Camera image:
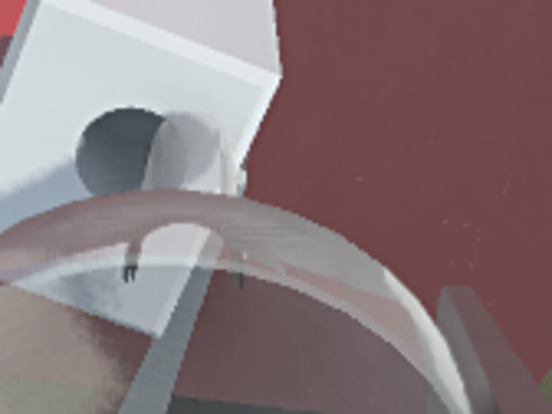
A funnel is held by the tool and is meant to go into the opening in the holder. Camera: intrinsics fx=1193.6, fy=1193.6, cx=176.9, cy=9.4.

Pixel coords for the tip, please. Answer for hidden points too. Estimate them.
[192, 147]

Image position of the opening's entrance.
[131, 159]

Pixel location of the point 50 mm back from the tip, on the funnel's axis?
[177, 371]

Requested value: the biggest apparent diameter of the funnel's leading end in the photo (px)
79 px

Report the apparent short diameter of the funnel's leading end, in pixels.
72 px

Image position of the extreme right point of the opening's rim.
[187, 166]

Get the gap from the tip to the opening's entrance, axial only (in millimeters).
2 mm

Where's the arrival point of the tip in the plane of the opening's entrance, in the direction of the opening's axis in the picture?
[192, 139]

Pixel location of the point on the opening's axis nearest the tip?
[130, 167]

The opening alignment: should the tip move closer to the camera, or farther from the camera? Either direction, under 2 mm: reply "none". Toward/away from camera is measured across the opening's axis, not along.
farther

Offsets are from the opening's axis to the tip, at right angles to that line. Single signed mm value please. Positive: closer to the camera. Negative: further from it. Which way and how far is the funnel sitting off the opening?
4

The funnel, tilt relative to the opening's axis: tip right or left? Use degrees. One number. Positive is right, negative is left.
0
